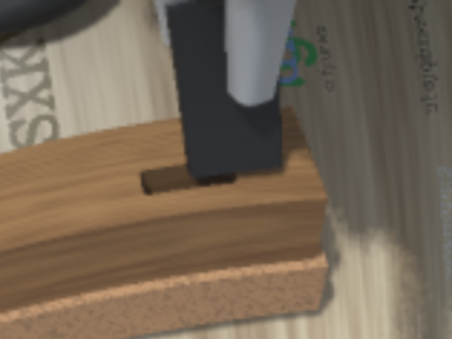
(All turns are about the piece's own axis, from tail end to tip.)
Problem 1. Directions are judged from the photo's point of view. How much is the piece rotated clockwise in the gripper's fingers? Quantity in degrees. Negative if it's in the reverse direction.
+26
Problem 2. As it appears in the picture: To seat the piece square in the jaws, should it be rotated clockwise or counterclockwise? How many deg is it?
26 degrees counterclockwise
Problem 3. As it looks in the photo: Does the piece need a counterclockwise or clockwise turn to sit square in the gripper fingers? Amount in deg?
26 degrees counterclockwise
